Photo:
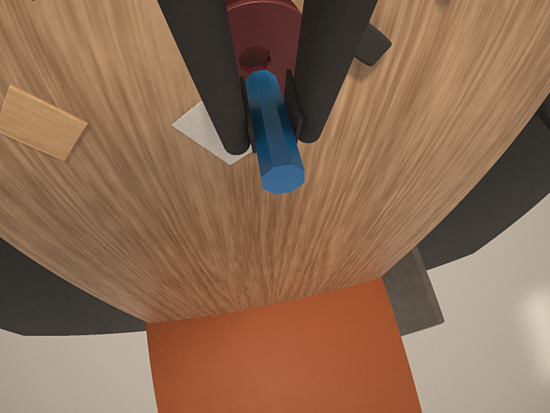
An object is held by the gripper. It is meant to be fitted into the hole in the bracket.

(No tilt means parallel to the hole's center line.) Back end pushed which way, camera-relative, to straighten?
Away from the camera.
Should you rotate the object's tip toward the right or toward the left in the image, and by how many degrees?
Toward the left, 3°
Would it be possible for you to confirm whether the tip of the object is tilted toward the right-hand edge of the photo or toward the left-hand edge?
It is tilted toward the right-hand edge.
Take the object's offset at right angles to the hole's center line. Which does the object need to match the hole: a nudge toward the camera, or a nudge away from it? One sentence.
It needs a nudge toward the camera.
